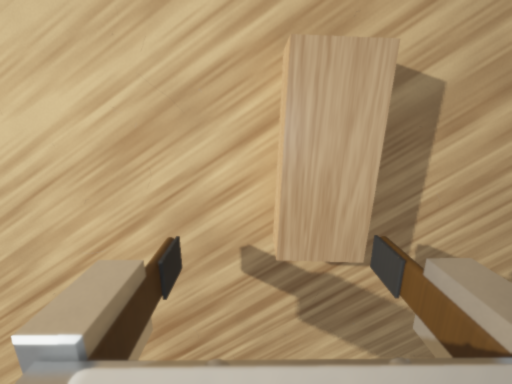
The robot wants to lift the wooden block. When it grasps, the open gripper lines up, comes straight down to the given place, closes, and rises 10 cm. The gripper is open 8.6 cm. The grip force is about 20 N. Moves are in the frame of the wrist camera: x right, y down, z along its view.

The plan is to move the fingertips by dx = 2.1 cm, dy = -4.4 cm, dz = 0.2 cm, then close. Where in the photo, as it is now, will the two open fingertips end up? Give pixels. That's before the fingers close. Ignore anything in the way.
(229, 155) and (416, 154)

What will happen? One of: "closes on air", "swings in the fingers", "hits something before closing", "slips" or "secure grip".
secure grip

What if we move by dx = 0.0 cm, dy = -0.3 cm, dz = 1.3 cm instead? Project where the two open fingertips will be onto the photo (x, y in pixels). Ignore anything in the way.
(189, 239) and (359, 239)
